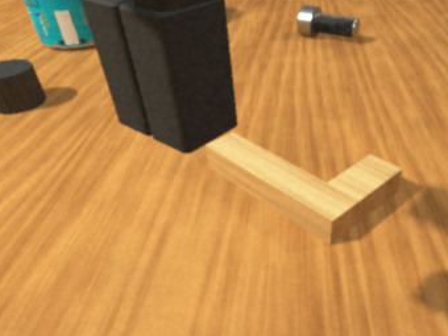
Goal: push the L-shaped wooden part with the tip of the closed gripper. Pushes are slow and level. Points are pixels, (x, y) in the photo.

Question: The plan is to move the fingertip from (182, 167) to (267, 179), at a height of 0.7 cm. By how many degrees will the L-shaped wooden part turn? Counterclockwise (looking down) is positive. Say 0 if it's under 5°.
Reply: -14
